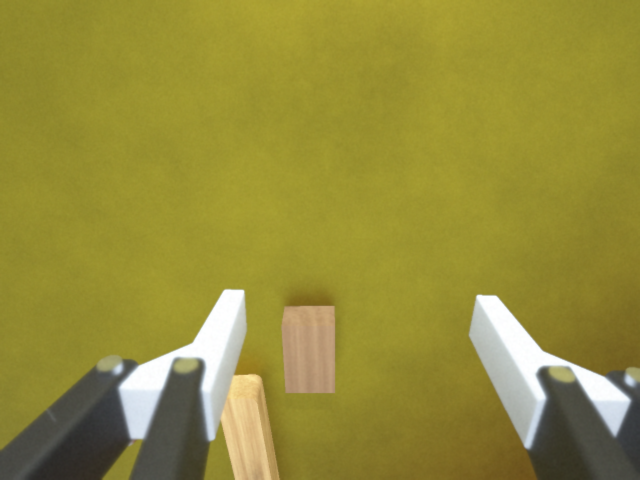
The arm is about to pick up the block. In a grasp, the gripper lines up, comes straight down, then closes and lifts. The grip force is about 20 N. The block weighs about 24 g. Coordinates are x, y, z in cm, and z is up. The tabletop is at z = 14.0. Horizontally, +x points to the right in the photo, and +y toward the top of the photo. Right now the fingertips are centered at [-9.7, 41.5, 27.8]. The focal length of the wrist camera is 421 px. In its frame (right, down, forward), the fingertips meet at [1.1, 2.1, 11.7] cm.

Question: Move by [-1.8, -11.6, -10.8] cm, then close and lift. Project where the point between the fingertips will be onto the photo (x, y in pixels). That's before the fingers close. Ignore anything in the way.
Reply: [311, 369]

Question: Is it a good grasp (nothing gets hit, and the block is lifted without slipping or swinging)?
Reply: No
